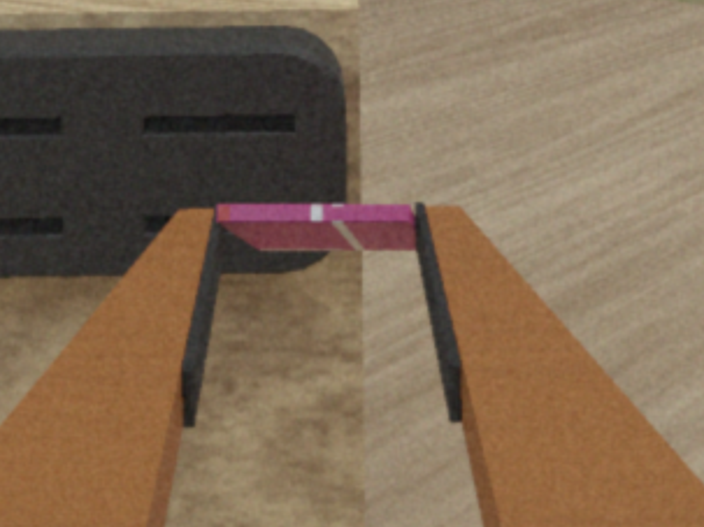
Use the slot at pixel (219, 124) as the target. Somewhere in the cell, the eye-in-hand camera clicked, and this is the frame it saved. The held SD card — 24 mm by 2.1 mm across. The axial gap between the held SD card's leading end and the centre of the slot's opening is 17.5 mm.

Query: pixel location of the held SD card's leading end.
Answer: (340, 243)

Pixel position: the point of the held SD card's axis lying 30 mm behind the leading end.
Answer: (314, 215)

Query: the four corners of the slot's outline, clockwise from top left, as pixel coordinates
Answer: (143, 117), (295, 115), (295, 132), (143, 134)

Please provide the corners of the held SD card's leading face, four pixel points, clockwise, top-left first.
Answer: (260, 235), (422, 235), (422, 251), (260, 250)

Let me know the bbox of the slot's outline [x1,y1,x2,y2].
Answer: [143, 115, 295, 134]

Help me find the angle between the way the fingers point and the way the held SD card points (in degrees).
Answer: 32°

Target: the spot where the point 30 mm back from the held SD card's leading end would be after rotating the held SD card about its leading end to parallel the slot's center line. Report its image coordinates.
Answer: (346, 352)

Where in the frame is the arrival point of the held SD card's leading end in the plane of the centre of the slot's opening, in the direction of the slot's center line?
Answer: (338, 196)

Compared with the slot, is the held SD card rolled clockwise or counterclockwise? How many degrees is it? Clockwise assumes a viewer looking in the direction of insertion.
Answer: 0°

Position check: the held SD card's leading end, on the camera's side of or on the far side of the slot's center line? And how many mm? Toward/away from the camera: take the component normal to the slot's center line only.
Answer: far side, 10.0 mm

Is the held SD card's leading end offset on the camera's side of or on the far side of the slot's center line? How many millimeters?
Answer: far side, 10.0 mm

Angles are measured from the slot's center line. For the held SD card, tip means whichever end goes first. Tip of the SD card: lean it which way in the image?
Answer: Left

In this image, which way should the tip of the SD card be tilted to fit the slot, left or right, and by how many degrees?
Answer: Left, 10 degrees

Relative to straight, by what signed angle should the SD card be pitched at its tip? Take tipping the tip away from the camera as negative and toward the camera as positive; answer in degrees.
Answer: +29°

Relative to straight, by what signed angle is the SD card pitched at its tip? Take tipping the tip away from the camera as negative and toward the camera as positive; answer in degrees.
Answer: -29°
